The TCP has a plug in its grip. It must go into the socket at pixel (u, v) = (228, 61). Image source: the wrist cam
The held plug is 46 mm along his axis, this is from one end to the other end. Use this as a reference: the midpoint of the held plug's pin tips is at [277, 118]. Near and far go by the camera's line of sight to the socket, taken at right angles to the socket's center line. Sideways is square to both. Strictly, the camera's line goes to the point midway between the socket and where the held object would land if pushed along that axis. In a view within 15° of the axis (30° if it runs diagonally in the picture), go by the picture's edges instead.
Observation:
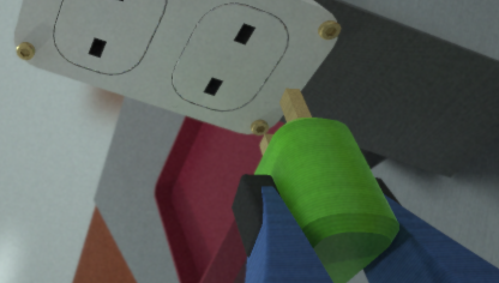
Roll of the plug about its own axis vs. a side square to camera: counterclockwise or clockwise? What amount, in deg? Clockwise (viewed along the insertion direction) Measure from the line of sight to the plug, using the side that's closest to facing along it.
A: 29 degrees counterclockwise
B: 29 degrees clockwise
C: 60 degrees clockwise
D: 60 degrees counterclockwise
B

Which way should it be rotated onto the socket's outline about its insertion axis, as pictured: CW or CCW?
CW

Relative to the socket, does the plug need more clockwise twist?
Yes.

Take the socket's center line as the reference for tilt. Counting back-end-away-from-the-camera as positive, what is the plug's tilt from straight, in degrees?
9 degrees

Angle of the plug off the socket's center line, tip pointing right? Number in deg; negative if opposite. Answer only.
9
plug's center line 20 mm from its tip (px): [296, 170]

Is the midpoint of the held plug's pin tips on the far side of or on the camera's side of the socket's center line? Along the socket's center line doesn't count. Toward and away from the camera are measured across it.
far side

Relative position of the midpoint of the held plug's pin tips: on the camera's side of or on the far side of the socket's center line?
far side
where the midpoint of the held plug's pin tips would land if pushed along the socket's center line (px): [263, 94]
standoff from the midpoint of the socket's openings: 14 mm
